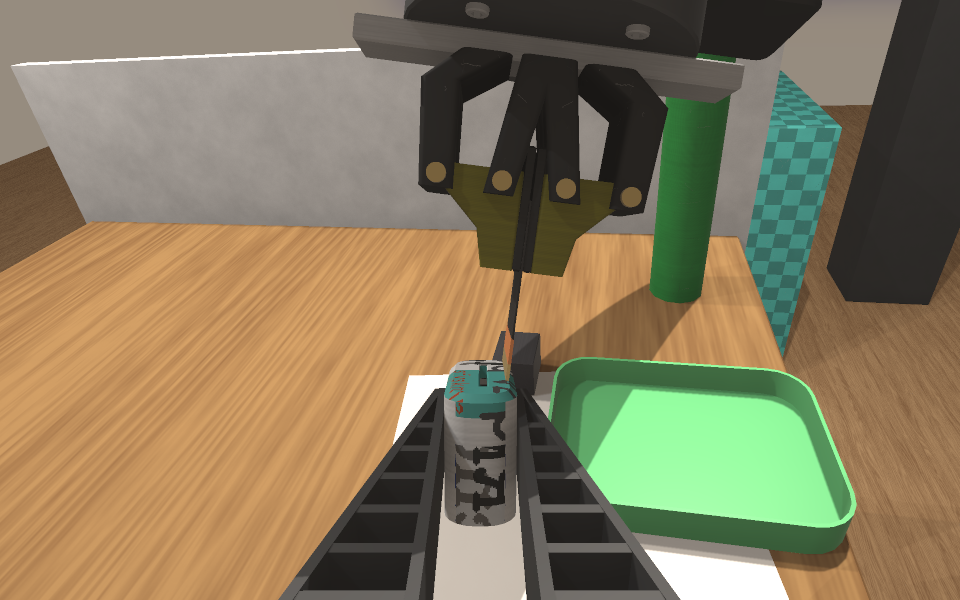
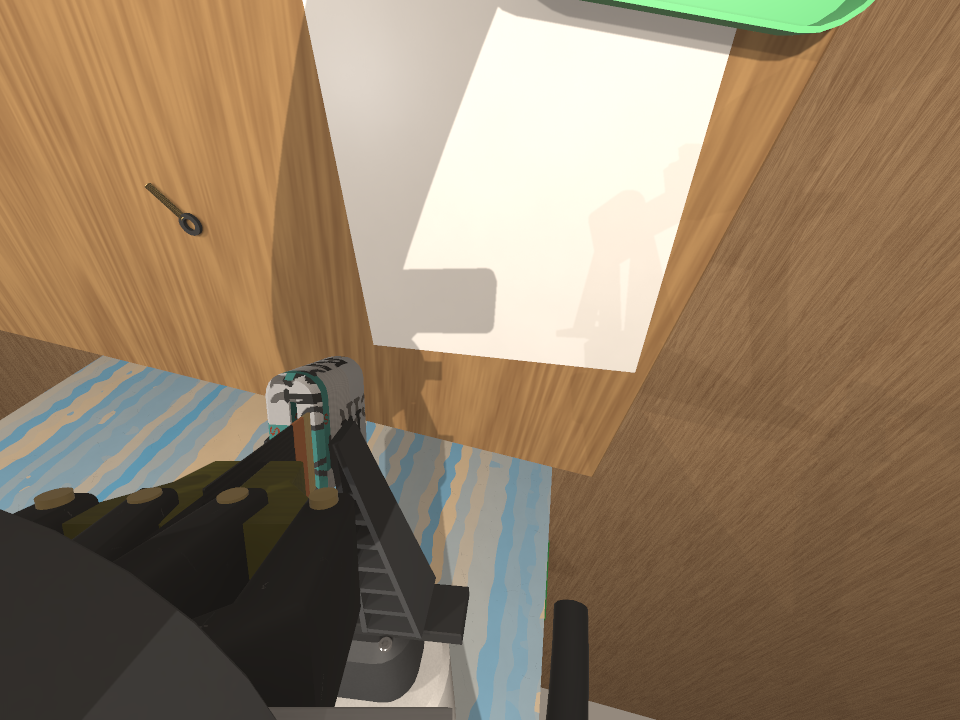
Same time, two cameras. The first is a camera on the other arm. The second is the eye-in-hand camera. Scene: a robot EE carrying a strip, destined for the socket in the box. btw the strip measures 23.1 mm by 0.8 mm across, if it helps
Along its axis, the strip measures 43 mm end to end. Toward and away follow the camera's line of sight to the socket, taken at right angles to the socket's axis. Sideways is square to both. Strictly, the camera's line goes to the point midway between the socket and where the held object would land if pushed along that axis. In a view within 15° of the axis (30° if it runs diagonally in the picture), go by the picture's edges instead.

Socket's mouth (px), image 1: (483, 374)
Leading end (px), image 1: (505, 369)
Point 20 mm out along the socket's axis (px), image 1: (483, 298)
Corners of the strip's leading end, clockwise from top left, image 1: (502, 360), (504, 360), (508, 380), (505, 380)
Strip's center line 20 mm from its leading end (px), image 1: (515, 293)
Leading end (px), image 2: (311, 451)
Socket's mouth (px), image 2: (296, 442)
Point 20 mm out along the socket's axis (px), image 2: (248, 474)
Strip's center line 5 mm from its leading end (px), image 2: (303, 458)
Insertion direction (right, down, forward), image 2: [0.12, -0.17, 0.98]
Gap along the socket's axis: 1.7 mm
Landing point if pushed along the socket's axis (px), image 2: (314, 448)
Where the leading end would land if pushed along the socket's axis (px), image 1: (505, 376)
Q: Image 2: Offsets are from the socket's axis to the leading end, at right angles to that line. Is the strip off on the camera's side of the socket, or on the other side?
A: the camera's side
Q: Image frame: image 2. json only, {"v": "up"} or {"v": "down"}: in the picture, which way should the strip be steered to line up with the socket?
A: {"v": "up"}
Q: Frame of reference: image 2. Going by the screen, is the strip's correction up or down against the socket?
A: The correction is up on the screen.
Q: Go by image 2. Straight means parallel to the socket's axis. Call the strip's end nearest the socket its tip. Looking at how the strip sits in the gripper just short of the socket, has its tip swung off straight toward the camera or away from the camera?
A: Its tip has swung 5.5° away from the camera.
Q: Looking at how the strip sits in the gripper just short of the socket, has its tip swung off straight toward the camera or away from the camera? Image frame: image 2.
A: Its tip has swung 5.5° away from the camera.
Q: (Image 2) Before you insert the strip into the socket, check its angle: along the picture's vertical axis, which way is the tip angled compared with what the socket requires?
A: Up
